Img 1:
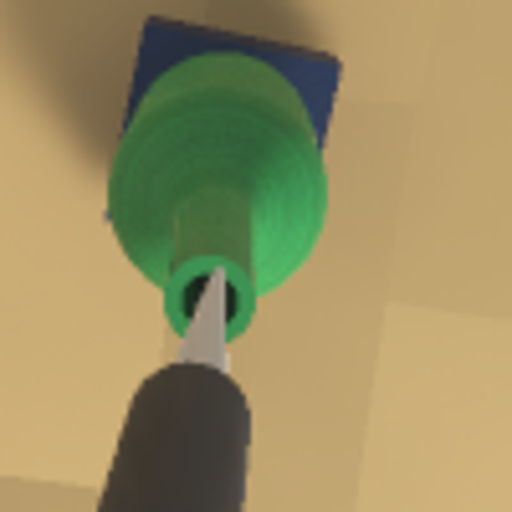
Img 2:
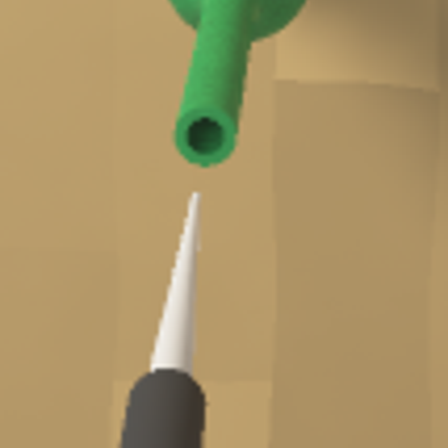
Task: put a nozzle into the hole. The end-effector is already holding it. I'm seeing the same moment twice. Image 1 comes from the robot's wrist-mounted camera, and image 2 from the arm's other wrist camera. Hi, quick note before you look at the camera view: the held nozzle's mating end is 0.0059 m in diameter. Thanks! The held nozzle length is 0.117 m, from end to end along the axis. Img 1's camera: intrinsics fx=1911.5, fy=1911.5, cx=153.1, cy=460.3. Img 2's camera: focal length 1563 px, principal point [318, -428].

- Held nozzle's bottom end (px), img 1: [219, 272]
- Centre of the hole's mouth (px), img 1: [209, 301]
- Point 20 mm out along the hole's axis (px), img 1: [206, 341]
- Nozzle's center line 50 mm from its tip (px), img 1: [192, 405]
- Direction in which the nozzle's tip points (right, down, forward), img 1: [0.07, -0.30, 0.95]
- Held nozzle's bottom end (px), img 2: [196, 196]
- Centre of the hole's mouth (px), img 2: [205, 136]
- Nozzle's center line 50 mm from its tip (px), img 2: [170, 383]
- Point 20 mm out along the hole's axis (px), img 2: [193, 197]
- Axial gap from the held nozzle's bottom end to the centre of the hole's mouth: 10 mm
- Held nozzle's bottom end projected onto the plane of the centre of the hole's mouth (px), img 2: [201, 166]
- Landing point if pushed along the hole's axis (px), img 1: [220, 256]
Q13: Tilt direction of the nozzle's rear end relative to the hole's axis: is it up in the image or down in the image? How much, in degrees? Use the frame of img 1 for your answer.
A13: Down, 2°
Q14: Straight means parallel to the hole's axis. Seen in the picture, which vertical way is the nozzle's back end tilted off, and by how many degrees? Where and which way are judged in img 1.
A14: Down, 2°
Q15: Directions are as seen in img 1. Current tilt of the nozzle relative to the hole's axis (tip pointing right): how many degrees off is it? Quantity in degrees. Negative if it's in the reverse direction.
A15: 2
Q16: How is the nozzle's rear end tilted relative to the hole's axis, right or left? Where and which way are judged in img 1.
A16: Left
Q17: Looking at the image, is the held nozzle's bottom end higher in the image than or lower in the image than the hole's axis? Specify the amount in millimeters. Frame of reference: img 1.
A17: Higher, 5 mm
